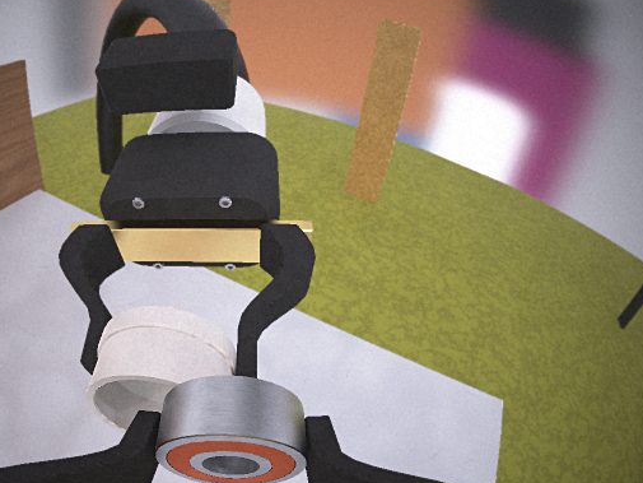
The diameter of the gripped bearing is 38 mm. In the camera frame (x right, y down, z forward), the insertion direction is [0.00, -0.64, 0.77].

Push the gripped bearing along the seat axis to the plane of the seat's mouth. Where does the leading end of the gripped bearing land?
(233, 409)

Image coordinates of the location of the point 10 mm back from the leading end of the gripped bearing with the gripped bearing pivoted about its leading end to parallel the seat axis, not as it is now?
(231, 447)

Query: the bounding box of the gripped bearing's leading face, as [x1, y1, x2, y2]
[163, 375, 303, 441]

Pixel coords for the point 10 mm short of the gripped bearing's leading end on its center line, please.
(231, 447)

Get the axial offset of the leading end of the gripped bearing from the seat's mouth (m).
0.0016

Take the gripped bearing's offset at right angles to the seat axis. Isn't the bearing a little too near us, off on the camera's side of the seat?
Yes

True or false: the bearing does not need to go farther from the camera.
False

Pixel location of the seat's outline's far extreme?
(158, 440)

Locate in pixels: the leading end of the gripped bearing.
(233, 414)

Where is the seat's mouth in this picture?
(156, 416)
